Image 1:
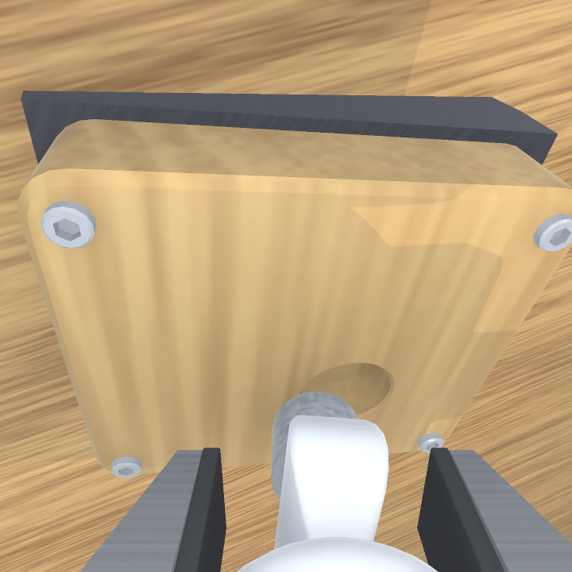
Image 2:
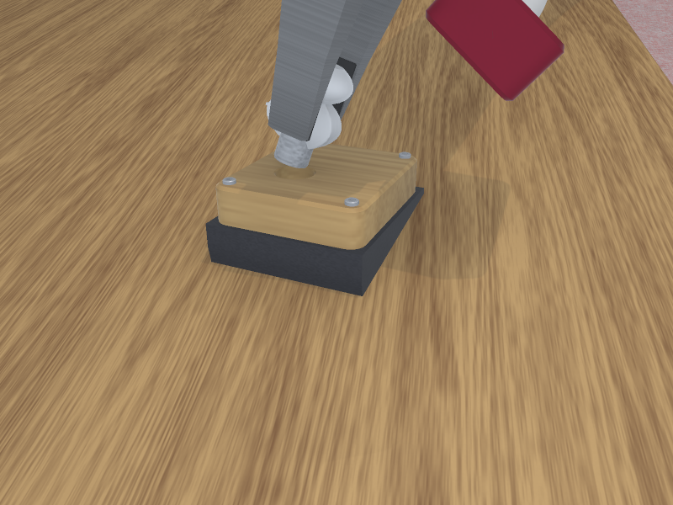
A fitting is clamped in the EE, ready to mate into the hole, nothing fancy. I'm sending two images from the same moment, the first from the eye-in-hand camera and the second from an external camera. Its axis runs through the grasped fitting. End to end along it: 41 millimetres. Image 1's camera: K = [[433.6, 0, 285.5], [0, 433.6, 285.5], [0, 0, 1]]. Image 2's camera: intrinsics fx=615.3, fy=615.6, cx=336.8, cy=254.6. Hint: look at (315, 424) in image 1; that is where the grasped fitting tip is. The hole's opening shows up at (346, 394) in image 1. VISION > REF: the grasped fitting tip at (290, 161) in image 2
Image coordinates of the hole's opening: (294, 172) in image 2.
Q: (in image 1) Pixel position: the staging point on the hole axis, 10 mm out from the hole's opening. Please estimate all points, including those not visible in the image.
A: (362, 449)

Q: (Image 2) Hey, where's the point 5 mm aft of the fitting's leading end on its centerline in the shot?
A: (294, 149)

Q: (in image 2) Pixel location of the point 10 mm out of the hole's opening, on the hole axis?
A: (294, 147)

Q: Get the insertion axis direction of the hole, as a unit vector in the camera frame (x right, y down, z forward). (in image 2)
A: [-0.01, 0.89, 0.45]

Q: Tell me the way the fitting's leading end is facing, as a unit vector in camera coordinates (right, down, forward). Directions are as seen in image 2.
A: [-0.33, 0.86, 0.38]

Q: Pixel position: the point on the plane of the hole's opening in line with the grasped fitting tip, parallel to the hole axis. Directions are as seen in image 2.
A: (290, 166)

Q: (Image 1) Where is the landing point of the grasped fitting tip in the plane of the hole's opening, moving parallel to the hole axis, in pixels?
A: (312, 412)

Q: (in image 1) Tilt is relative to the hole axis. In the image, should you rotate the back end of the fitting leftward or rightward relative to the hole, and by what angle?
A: Rightward, 4°

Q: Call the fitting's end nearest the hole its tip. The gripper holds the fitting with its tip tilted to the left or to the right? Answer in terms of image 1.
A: The tip is tilted to the right.

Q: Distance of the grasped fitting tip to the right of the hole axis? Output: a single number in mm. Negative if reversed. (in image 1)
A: -6.4

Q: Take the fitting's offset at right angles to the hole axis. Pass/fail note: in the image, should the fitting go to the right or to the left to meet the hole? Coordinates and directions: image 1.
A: To the right

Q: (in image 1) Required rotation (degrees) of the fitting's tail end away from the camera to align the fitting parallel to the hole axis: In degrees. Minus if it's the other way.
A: 18

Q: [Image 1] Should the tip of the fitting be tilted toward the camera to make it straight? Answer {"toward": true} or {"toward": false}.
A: {"toward": true}

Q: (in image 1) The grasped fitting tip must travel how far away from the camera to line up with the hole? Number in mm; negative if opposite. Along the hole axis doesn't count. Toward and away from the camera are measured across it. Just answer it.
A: -2.7

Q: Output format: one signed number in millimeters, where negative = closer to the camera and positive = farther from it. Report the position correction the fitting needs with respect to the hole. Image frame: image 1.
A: -2.7
